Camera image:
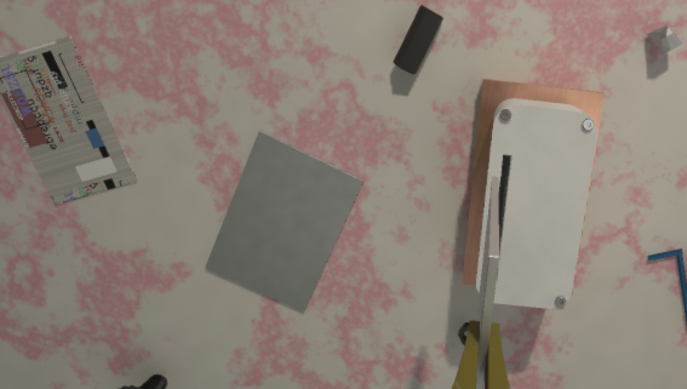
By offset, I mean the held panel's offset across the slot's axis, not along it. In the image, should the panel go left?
No

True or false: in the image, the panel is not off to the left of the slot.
False

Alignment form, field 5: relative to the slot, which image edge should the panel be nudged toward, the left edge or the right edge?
Right edge
